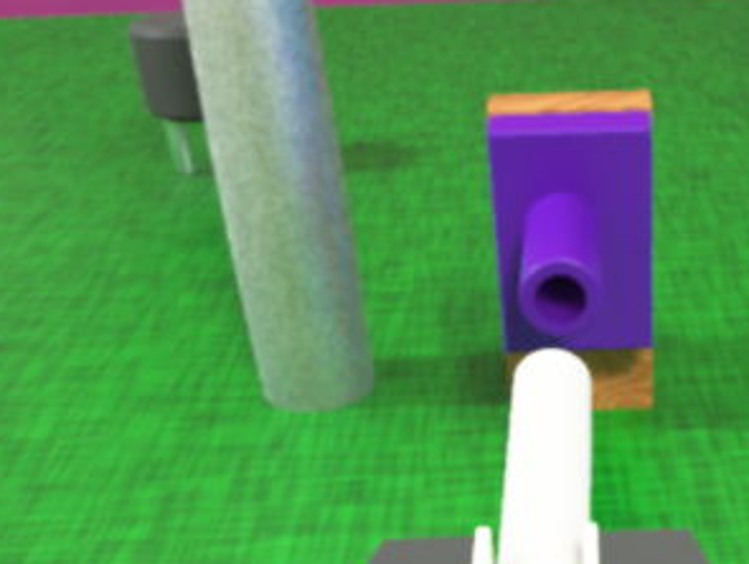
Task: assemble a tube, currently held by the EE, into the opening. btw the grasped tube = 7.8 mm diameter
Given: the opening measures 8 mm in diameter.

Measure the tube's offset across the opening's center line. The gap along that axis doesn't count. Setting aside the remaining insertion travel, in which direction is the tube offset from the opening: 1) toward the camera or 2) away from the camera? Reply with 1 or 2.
1
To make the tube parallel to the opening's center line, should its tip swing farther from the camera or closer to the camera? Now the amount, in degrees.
farther, 6.7 degrees
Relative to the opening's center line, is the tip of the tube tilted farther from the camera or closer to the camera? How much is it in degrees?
closer, 6.7 degrees
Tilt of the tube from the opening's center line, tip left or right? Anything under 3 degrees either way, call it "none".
none
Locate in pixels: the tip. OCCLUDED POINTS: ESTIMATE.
(552,383)
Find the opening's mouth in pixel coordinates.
(560,299)
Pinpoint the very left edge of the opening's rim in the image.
(534,298)
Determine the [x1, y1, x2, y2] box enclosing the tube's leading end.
[515, 350, 590, 413]
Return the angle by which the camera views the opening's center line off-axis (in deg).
23.1 degrees
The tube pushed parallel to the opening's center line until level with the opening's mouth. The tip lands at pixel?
(557,192)
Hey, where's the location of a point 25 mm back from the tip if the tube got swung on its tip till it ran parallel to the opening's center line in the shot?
(549,515)
